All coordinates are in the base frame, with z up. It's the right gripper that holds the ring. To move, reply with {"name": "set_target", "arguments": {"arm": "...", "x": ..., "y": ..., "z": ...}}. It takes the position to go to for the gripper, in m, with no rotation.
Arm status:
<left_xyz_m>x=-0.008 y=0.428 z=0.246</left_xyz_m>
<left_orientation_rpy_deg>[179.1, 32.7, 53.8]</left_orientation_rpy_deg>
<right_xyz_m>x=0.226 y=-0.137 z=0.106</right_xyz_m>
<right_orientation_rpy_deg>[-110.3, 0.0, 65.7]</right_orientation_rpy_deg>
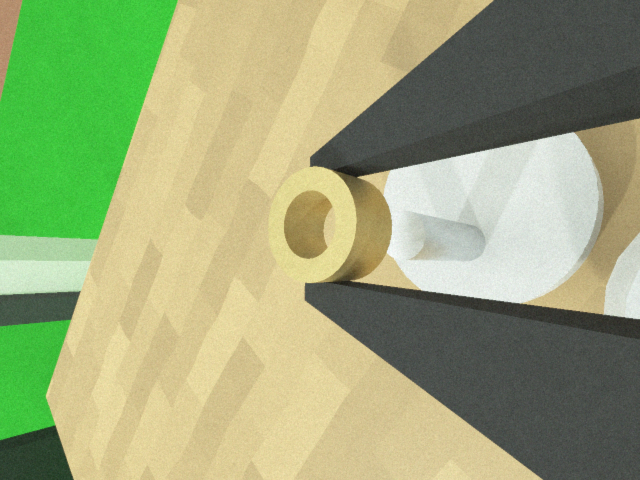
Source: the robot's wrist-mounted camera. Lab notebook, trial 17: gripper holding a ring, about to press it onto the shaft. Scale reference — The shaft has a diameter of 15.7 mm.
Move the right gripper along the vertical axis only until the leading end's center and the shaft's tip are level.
{"name": "set_target", "arguments": {"arm": "right", "x": 0.226, "y": -0.137, "z": 0.078}}
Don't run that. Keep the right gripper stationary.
{"name": "set_target", "arguments": {"arm": "right", "x": 0.226, "y": -0.137, "z": 0.106}}
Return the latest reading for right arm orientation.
[-110.3, 0.0, 65.7]
